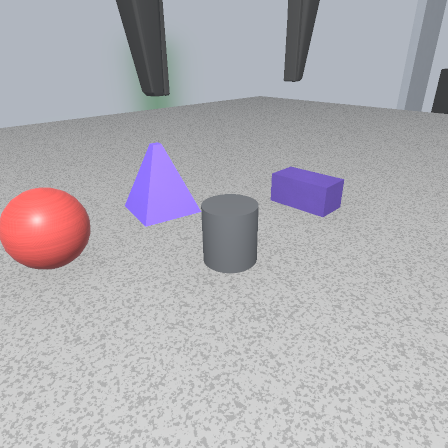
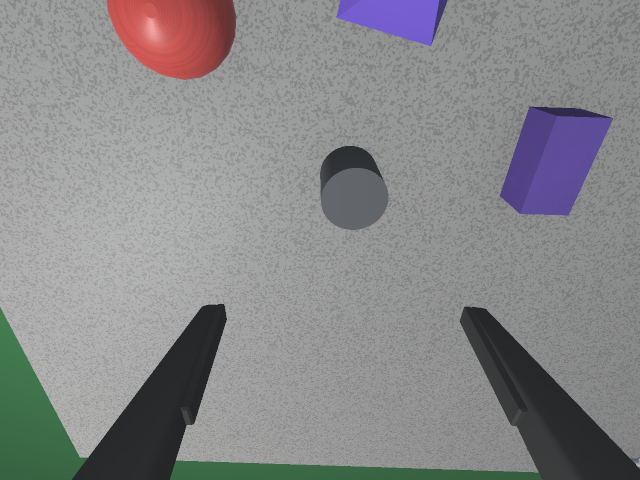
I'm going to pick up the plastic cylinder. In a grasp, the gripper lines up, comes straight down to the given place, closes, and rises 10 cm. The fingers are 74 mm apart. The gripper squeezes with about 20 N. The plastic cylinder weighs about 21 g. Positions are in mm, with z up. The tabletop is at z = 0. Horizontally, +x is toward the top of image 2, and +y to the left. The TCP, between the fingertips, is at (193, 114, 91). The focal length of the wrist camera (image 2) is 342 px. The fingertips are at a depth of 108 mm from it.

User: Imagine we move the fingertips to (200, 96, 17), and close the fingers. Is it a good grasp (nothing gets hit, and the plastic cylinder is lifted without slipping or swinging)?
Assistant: Yes.
